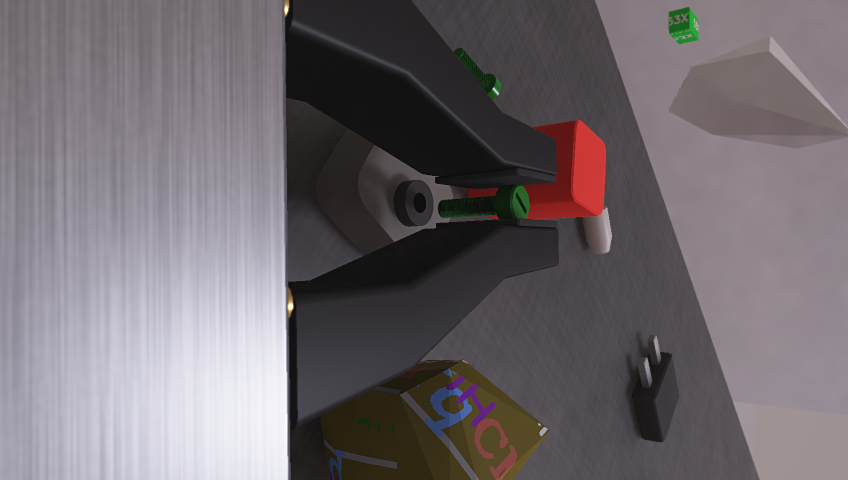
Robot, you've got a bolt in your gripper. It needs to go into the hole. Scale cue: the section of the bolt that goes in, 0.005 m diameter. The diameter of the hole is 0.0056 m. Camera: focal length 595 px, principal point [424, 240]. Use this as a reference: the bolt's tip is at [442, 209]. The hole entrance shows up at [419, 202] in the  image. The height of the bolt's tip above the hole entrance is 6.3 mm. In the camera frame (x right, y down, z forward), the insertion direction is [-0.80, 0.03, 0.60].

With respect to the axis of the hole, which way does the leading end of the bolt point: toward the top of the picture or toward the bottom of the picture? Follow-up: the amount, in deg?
0 degrees

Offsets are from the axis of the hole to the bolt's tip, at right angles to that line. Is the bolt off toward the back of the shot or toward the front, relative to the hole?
Toward the back

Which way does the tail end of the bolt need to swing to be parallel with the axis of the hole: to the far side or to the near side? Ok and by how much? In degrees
0 degrees

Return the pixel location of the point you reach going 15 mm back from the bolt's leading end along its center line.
[491, 205]

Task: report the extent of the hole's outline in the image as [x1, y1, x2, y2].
[413, 192, 426, 213]

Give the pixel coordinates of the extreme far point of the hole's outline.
[426, 202]

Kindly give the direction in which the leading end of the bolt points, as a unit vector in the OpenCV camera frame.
[-0.80, 0.03, 0.60]

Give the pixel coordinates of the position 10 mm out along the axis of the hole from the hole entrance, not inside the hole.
[450, 200]

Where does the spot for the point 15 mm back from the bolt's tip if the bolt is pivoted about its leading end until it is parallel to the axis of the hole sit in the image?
[491, 205]

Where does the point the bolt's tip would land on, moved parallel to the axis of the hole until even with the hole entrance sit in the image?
[423, 210]
